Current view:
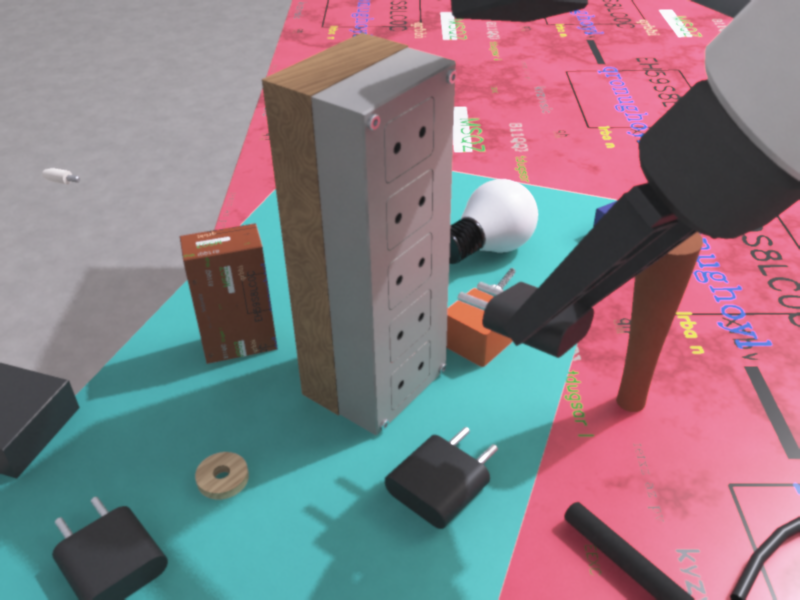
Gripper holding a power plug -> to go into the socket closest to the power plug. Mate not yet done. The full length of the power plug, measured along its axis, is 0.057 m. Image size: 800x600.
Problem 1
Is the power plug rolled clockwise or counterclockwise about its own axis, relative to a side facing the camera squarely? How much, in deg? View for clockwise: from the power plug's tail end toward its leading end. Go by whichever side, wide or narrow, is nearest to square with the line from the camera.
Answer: 25° counterclockwise
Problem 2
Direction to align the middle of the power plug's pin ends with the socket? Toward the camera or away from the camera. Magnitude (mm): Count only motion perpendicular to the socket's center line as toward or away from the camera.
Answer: 2.4 mm away
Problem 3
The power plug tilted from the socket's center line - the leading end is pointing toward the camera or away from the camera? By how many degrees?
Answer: 1° toward
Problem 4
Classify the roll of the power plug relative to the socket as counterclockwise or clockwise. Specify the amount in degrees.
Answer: 16° clockwise
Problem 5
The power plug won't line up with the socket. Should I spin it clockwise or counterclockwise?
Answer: Spin it 16° counterclockwise.
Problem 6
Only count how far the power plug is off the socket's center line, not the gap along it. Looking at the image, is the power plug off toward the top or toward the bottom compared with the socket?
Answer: It's off toward the top of the image.
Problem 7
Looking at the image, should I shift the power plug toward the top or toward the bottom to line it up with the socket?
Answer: Shift it toward the bottom of the image.
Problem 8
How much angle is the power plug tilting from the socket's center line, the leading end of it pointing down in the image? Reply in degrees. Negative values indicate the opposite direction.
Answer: 2
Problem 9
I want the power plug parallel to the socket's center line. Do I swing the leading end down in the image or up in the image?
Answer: up
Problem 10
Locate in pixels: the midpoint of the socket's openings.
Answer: (410, 271)
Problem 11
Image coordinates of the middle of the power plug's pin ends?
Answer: (469, 290)
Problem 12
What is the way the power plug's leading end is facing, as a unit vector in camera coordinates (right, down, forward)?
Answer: [-0.82, -0.34, 0.47]
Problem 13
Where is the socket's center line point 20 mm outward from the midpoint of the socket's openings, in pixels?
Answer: (442, 285)
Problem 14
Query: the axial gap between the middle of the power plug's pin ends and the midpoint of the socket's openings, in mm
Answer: 35.4
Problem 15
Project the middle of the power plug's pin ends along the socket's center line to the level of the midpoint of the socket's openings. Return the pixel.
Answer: (410, 265)
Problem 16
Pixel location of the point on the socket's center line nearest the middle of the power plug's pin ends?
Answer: (468, 297)
